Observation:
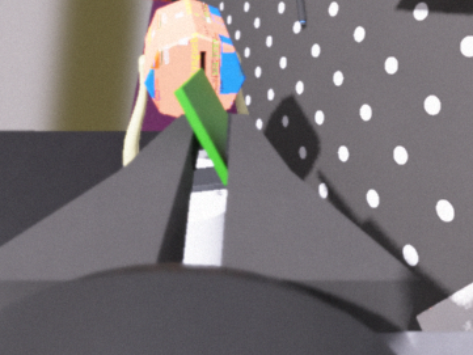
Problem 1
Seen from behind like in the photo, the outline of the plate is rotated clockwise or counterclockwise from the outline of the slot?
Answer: counterclockwise

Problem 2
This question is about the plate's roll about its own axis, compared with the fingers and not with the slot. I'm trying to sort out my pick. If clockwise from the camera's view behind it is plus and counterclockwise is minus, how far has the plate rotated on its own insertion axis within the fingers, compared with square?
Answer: -29°

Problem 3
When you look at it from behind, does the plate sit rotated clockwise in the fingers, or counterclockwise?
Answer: counterclockwise

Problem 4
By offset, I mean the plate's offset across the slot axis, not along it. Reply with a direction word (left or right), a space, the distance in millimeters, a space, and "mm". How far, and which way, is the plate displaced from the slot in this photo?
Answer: right 3 mm

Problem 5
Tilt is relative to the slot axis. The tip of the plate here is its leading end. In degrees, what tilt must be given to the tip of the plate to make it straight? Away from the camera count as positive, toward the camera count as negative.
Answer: -26°

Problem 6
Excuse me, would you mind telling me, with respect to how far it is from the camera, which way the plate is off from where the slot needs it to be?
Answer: Too near the camera

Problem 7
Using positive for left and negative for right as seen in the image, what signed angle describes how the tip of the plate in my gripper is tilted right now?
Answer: -5°

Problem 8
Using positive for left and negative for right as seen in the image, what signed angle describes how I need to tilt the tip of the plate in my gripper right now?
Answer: 5°
